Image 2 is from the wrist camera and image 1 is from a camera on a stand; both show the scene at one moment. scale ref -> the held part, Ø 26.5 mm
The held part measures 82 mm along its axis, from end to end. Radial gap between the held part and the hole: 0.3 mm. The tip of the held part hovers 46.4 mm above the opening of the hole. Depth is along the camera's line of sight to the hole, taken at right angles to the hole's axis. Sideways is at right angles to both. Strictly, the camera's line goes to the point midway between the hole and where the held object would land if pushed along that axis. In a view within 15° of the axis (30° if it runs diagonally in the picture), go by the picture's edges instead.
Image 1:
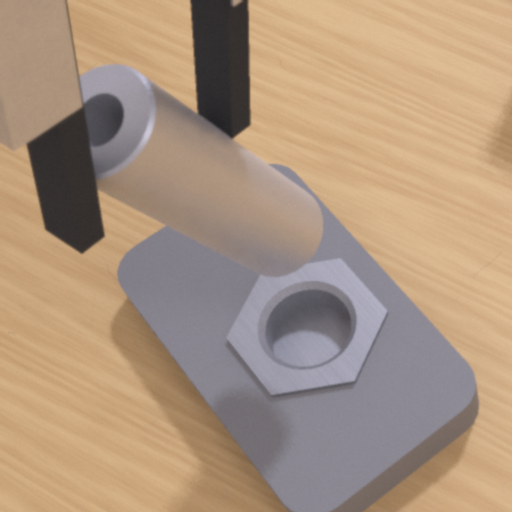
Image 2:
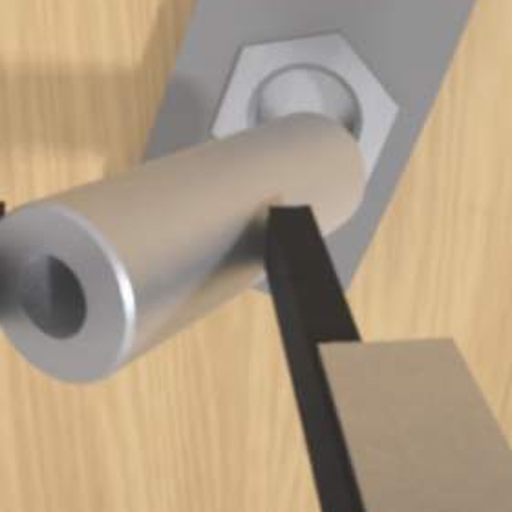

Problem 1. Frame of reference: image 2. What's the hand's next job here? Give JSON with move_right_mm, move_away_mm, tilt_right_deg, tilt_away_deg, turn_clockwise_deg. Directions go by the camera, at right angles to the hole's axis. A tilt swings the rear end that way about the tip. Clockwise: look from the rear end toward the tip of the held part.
{"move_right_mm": -4.3, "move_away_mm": 3.2, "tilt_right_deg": 20, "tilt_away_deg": 1, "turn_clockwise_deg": 0}
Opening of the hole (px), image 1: [307, 324]
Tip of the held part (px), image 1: [279, 231]
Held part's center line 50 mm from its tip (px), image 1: [182, 171]
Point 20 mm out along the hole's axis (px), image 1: [294, 293]
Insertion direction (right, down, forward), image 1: [0.05, 0.50, 0.86]
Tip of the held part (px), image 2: [307, 172]
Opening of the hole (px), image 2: [304, 120]
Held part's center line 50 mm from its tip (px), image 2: [181, 235]
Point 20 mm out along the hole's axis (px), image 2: [296, 143]
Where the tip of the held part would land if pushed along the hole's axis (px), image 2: [322, 113]
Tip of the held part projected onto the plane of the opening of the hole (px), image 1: [310, 309]
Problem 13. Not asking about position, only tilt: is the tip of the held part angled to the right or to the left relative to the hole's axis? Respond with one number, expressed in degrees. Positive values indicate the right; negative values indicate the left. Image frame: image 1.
+19.0
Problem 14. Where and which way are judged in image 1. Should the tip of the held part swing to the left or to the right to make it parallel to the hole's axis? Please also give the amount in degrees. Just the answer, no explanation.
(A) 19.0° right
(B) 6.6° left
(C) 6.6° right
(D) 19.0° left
D
